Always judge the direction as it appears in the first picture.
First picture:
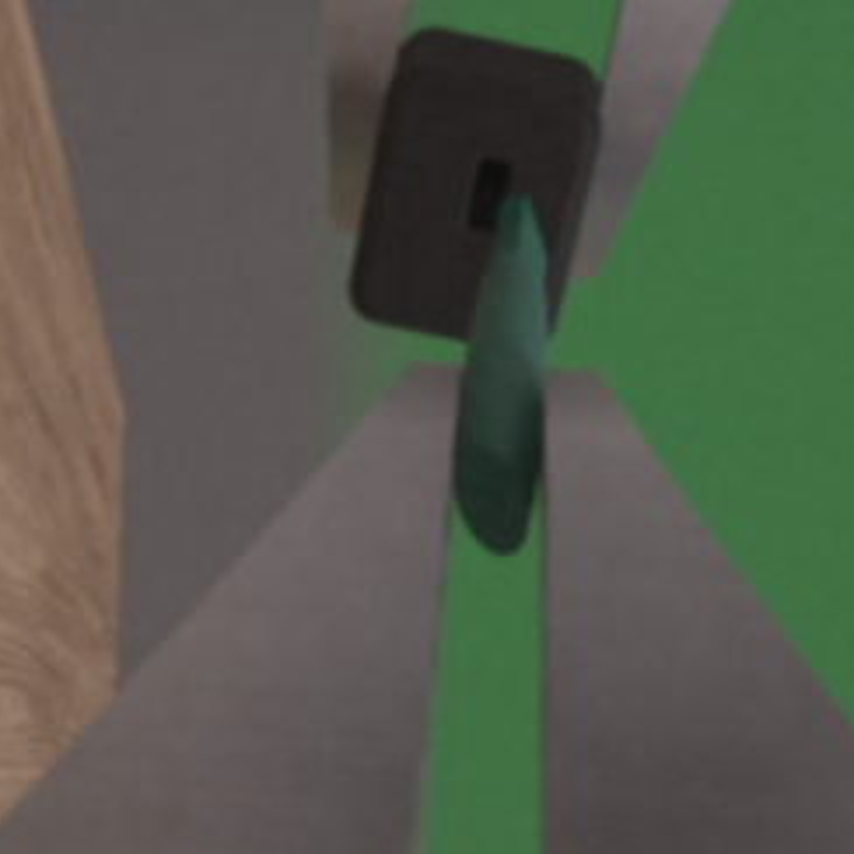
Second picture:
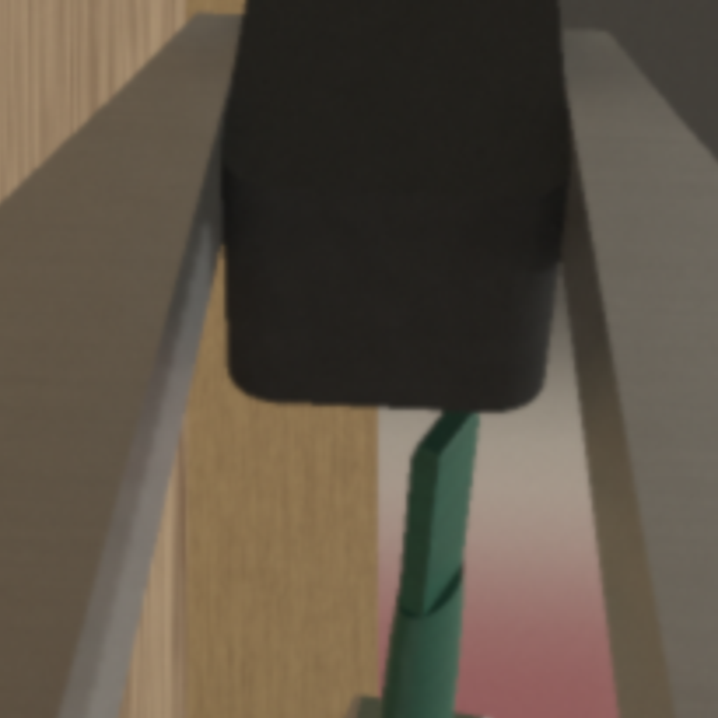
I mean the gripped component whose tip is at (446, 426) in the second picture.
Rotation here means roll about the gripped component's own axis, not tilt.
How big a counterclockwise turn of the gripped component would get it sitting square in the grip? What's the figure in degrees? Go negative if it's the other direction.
-20

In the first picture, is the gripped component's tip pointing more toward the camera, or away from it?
away
